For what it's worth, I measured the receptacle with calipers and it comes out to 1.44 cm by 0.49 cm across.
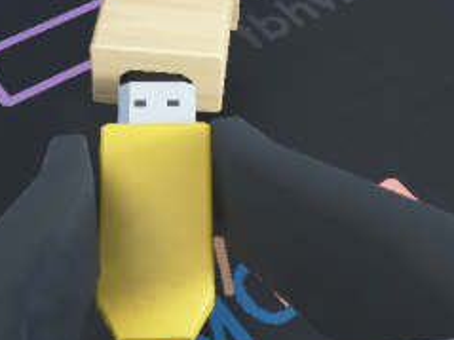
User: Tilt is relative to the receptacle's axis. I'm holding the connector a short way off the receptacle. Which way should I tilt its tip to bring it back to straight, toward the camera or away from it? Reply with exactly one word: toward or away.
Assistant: away
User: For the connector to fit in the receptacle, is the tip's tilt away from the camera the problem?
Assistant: No
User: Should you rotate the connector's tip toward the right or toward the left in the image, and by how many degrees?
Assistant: Toward the right, 9°
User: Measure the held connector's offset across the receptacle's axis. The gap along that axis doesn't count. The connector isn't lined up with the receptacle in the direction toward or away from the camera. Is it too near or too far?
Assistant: Too near
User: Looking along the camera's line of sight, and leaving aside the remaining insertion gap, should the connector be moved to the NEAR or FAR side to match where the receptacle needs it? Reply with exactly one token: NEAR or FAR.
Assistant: FAR
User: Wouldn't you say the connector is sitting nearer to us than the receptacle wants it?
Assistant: Yes
